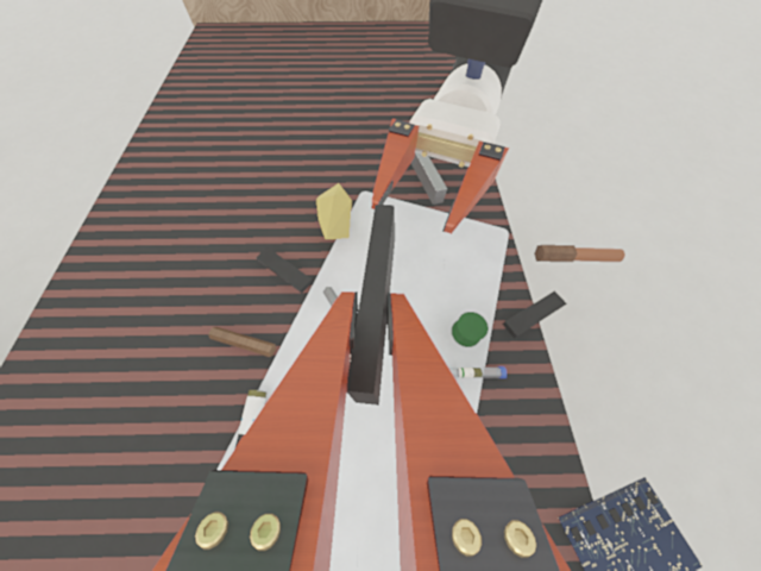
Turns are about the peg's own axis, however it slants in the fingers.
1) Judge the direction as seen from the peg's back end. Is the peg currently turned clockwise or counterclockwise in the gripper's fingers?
Counterclockwise
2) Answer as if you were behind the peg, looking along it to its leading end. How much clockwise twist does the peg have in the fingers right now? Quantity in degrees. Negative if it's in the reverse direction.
-6
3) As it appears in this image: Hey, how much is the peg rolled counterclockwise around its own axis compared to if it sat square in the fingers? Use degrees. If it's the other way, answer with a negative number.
6
